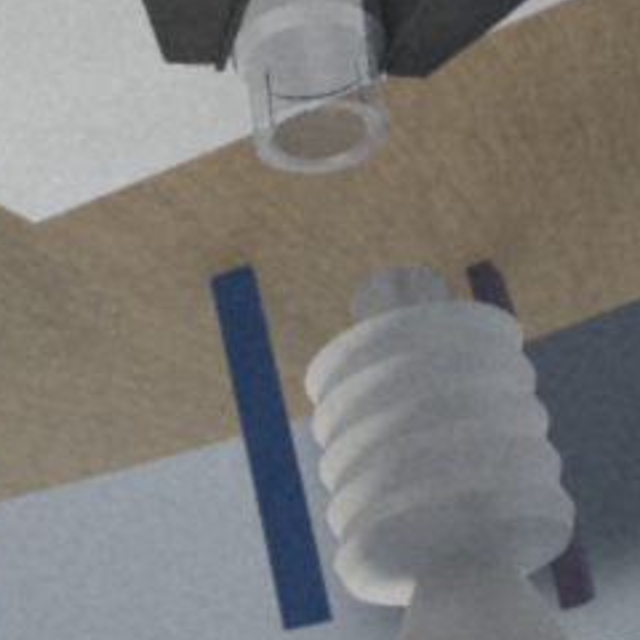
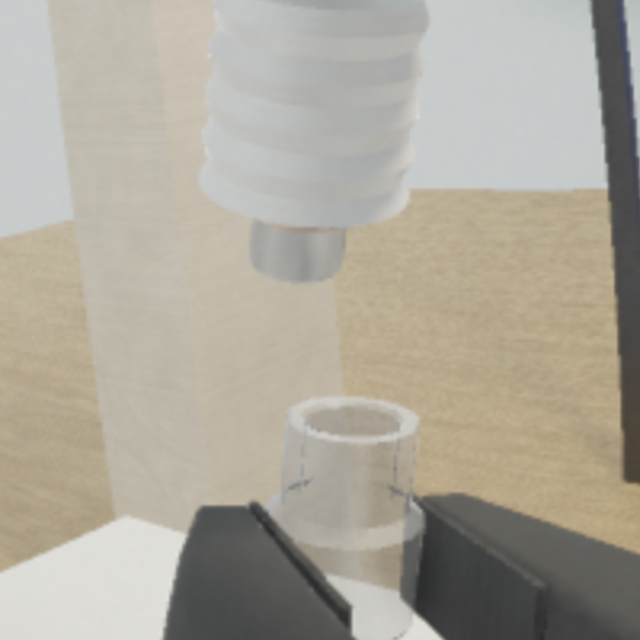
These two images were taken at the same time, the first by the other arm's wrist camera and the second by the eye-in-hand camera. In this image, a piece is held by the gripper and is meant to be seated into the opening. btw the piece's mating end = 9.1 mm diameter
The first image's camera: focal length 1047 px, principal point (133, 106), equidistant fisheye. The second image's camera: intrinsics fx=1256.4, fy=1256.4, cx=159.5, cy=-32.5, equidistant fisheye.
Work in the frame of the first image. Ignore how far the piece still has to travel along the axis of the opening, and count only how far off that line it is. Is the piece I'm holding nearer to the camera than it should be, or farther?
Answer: It's farther than it should be.
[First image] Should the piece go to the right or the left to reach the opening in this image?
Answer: The left
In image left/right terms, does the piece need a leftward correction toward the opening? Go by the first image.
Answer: Yes
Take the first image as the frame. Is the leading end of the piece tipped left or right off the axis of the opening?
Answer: left
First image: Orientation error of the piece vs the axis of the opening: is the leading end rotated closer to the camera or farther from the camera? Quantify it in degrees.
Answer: farther, 11°
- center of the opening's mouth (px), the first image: (321, 138)
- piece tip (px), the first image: (397, 292)
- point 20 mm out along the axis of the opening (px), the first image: (345, 327)
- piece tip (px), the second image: (295, 263)
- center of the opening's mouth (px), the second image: (353, 418)
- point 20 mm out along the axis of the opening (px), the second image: (367, 223)
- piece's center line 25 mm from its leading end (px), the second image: (320, 13)
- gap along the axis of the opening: 16 mm
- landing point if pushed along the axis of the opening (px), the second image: (285, 413)
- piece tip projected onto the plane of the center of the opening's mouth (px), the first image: (374, 152)
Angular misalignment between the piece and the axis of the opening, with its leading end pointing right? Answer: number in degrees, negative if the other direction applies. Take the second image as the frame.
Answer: -3
